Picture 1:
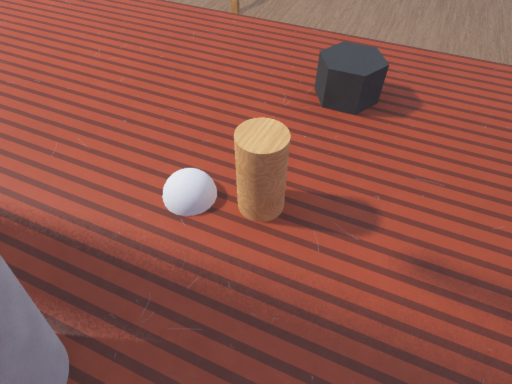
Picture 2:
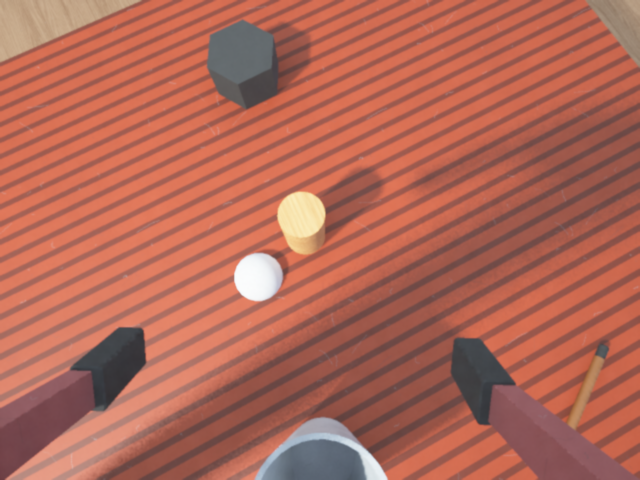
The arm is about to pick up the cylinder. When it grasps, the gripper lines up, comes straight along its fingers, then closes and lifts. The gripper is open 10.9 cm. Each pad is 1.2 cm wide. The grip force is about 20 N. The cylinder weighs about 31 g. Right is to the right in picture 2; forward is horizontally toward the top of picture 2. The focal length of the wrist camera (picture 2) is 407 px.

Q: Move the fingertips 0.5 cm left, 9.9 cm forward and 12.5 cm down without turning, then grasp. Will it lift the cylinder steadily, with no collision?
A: Yes

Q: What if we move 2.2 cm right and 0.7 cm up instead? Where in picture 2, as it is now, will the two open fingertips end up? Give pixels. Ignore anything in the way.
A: [202, 346] and [524, 357]

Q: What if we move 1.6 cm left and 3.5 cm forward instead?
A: [113, 249] and [402, 257]

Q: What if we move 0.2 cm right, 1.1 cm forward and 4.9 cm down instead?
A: [195, 318] and [422, 325]

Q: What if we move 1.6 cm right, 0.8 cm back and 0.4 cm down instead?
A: [192, 368] and [494, 378]

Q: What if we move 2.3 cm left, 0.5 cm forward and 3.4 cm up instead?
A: [11, 330] and [402, 343]

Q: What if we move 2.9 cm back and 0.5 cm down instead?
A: [143, 430] and [453, 441]
